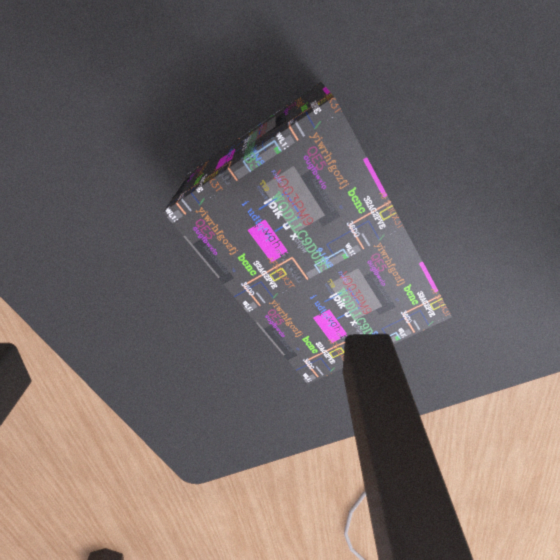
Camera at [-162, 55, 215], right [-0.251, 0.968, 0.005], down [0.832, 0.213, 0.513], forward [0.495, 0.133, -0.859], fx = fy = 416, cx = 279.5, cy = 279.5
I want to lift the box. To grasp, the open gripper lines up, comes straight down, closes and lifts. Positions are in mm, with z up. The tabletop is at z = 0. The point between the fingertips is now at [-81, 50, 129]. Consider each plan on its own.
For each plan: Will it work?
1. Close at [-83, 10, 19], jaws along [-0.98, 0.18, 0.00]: No.
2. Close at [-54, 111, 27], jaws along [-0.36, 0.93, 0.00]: No.
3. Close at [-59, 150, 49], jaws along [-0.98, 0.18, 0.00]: No.
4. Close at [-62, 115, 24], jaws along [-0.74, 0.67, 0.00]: Yes.
